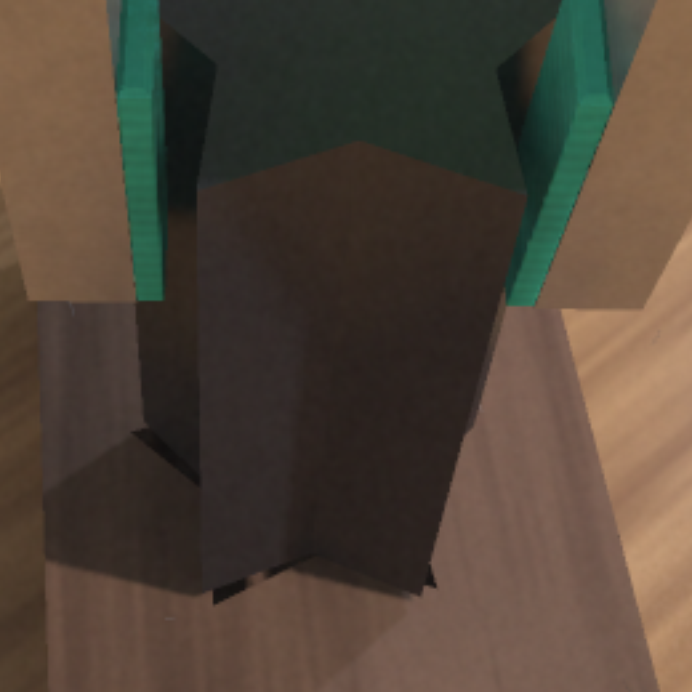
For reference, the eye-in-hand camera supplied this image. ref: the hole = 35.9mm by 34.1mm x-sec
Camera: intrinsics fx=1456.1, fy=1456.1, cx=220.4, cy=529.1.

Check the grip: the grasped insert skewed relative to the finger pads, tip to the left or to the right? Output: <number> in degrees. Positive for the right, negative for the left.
0
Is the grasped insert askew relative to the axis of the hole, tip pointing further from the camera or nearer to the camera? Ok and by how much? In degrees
0°
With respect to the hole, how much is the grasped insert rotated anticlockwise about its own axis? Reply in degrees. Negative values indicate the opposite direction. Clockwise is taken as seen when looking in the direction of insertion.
-6
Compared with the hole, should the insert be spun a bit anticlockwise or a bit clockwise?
anticlockwise
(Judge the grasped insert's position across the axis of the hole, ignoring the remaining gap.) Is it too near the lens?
Yes
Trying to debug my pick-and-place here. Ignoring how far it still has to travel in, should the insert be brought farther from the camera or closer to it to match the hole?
Farther
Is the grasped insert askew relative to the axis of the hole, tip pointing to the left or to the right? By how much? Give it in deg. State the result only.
0°
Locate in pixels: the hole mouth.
(307, 466)
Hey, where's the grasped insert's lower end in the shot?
(309, 468)
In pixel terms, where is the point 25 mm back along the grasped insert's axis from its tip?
(325, 313)
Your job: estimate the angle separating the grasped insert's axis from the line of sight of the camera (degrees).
33°
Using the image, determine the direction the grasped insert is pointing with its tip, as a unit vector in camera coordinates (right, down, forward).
[0.00, 0.50, 0.86]
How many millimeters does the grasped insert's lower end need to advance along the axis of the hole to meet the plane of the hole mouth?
1.1 mm
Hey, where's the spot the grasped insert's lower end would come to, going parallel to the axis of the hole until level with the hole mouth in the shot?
(308, 474)
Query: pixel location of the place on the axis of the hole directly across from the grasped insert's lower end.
(308, 460)
